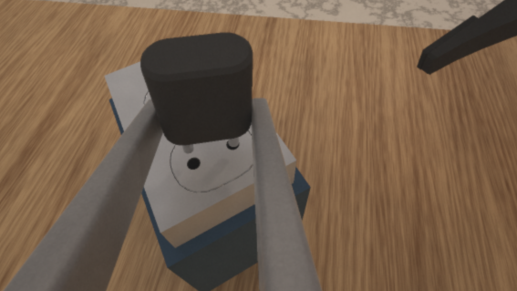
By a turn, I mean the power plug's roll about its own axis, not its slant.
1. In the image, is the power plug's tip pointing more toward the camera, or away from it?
Away

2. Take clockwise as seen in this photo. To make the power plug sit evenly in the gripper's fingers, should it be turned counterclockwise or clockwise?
Clockwise

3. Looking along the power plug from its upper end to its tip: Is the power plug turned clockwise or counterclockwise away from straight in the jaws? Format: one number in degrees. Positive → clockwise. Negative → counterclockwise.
-9.1
